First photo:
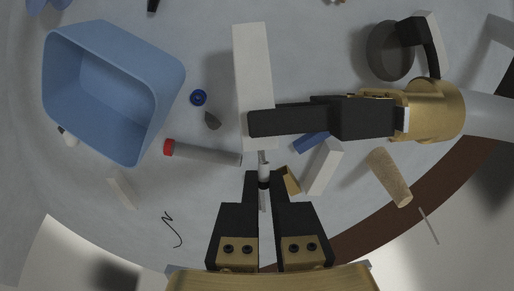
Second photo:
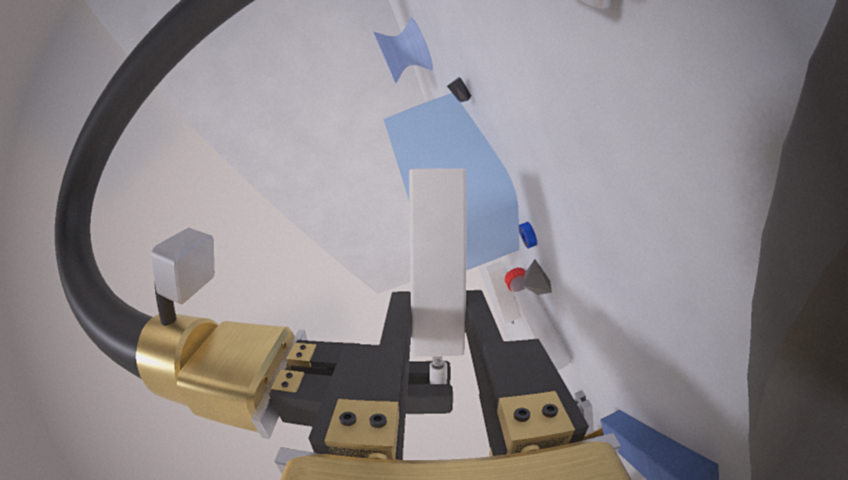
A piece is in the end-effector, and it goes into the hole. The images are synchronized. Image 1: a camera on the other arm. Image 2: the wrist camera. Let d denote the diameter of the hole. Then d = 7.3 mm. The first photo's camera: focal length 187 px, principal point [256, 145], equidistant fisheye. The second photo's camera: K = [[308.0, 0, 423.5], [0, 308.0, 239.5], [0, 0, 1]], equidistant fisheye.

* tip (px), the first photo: [262, 162]
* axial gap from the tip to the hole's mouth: 0 mm
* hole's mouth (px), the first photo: [263, 162]
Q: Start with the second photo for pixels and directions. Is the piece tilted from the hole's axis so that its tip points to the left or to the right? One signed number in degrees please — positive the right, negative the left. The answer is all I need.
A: 0.0
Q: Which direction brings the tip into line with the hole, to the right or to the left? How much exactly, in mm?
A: 1 mm right
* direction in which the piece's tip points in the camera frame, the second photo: [0.02, 0.97, 0.25]
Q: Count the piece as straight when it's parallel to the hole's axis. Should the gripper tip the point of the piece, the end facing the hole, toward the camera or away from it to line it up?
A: Away from it
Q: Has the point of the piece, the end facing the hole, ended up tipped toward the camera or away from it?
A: Toward the camera
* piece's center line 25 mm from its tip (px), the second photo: [437, 327]
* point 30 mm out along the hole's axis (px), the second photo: [438, 324]
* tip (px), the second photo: [437, 363]
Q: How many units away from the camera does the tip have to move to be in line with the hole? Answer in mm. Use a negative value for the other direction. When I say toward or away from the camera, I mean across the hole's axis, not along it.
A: -2
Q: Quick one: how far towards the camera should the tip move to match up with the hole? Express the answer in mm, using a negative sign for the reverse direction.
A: 2
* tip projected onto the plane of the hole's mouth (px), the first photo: [262, 162]
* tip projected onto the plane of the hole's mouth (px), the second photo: [437, 363]
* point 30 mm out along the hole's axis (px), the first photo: [264, 126]
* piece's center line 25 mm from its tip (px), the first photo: [259, 132]
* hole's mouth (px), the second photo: [438, 365]
